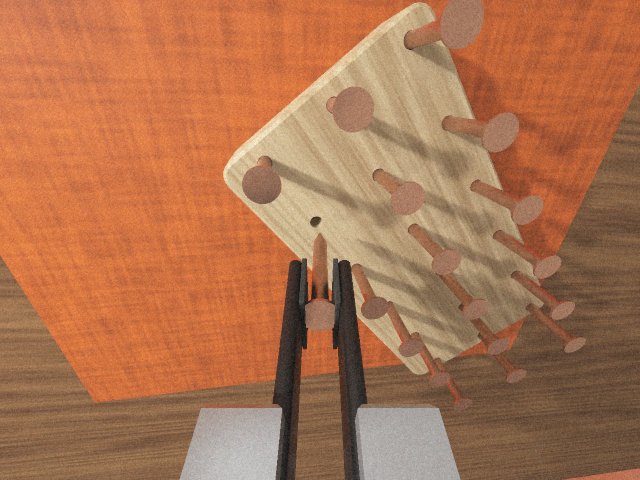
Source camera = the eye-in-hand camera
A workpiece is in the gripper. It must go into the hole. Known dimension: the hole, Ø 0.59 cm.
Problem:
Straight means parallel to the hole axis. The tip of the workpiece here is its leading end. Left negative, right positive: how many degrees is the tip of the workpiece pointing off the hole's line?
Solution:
9°
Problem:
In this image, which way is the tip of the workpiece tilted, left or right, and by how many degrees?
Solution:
Right, 9 degrees
